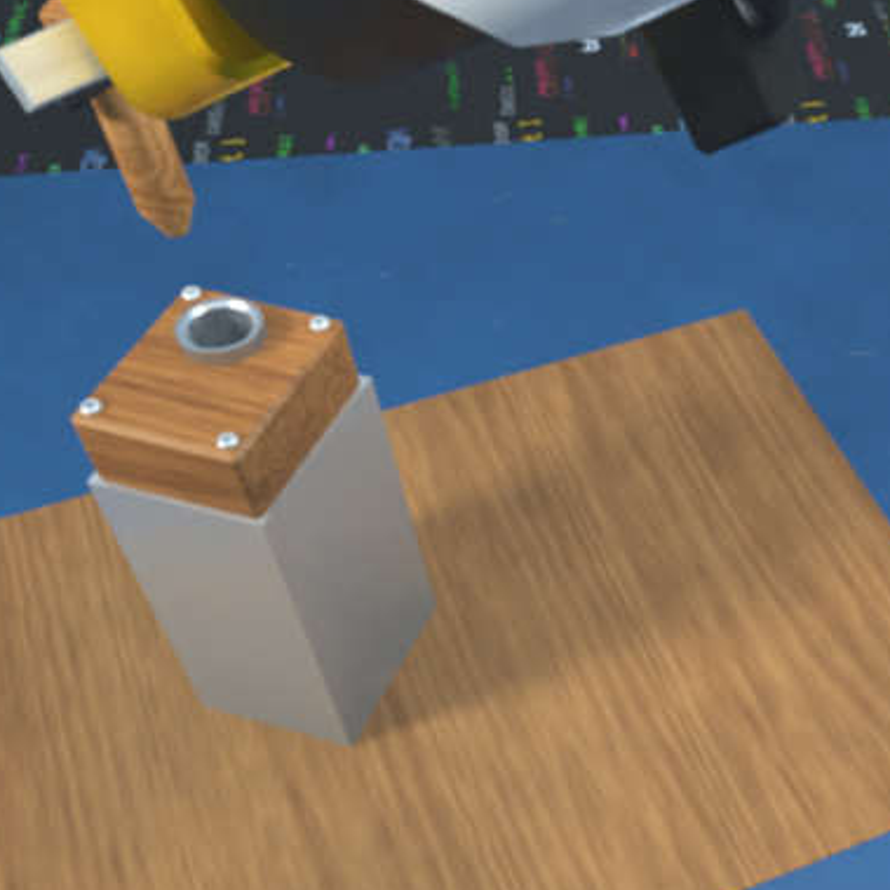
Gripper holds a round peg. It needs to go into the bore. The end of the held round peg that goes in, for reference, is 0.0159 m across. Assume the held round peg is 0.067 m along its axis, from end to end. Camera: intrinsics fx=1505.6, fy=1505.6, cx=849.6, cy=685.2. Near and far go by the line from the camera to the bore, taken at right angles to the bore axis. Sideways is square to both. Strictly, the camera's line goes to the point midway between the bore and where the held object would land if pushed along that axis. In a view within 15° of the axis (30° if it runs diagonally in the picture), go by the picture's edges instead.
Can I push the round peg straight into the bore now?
No. Shift the round peg 1.6 mm right. Then guide it straight in.

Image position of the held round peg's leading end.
x=177, y=230

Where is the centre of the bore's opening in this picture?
x=218, y=324

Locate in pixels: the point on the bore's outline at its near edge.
x=226, y=344

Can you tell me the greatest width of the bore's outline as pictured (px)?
68 px

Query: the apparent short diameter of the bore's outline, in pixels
41 px

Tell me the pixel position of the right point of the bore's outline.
x=251, y=315

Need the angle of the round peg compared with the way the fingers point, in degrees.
59°

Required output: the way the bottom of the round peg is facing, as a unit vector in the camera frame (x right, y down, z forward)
[0.00, 0.62, 0.78]

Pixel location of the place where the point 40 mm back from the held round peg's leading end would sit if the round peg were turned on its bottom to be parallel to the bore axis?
x=129, y=106

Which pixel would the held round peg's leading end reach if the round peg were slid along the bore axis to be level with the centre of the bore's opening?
x=213, y=326

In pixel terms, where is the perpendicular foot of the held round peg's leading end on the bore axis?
x=182, y=229

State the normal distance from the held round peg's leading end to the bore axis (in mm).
1.6 mm
